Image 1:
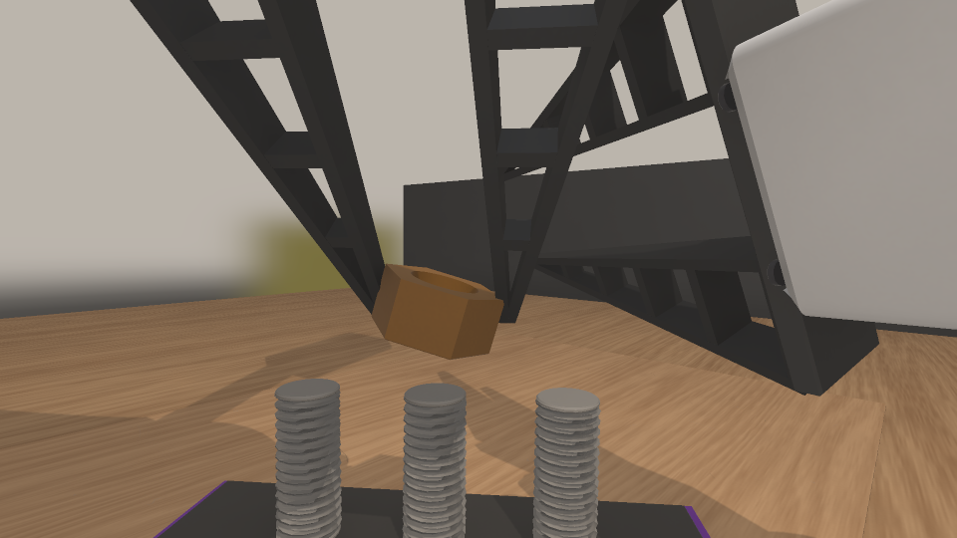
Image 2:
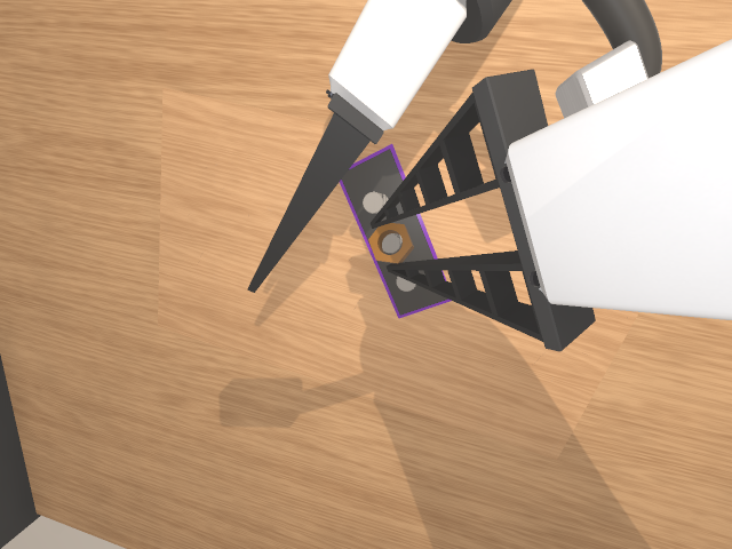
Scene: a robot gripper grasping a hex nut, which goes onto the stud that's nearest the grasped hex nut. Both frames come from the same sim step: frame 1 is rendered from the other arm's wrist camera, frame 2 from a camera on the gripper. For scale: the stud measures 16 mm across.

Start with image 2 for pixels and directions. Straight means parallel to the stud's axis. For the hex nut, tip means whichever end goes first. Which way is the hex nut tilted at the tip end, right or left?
Right
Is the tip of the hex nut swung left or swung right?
It's swung right.
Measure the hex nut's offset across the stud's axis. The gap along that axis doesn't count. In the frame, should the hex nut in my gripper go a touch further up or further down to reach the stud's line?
down
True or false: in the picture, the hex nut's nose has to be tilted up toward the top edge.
True
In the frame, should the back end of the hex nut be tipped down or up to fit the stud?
down
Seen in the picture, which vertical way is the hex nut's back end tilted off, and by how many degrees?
Up, 15°
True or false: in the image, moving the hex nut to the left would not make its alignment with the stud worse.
True
